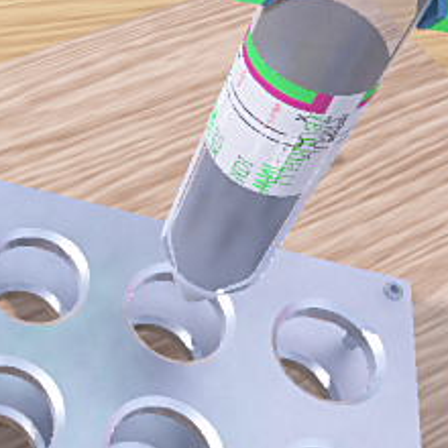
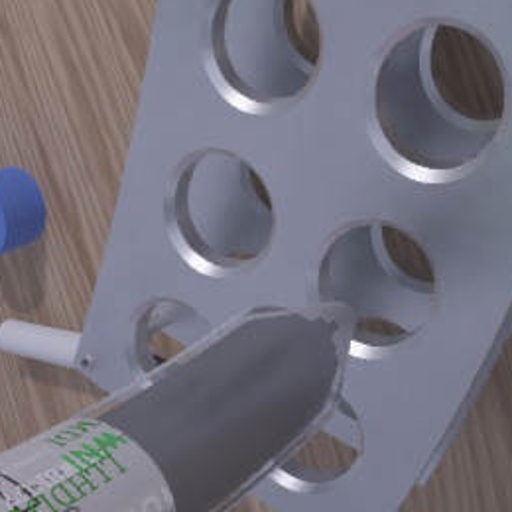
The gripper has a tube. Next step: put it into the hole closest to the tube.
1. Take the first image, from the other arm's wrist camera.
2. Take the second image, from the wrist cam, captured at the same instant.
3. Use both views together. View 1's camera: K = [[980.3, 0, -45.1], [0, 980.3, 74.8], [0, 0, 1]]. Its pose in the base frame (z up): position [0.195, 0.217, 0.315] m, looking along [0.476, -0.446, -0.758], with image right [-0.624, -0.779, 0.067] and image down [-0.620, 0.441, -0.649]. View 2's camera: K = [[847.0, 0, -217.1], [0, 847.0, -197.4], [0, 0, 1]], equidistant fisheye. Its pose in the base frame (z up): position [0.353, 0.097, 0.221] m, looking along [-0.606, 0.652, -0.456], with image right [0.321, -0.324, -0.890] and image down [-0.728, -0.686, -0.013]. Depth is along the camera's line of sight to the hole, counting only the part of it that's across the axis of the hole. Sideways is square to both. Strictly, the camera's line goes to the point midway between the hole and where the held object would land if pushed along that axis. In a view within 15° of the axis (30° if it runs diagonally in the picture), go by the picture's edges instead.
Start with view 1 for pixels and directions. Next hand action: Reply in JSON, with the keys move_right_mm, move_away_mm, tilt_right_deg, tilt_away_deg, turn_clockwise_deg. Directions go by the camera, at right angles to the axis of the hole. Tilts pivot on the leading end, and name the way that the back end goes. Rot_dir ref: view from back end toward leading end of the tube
{"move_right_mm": -0.3, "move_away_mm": 0.3, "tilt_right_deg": 0, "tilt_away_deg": 0, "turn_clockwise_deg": 0}
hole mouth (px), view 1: (179, 311)
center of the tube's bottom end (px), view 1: (191, 291)
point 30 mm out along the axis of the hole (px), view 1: (206, 259)
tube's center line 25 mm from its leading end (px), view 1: (215, 244)
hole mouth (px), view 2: (370, 291)
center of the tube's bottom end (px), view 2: (340, 317)
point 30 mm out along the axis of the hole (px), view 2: (298, 356)
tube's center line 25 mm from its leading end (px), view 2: (273, 375)
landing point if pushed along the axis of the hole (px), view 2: (369, 291)
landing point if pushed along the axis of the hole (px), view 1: (179, 313)

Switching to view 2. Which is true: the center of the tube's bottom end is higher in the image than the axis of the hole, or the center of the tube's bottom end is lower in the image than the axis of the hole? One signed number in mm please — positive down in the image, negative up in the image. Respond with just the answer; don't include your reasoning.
-0.3
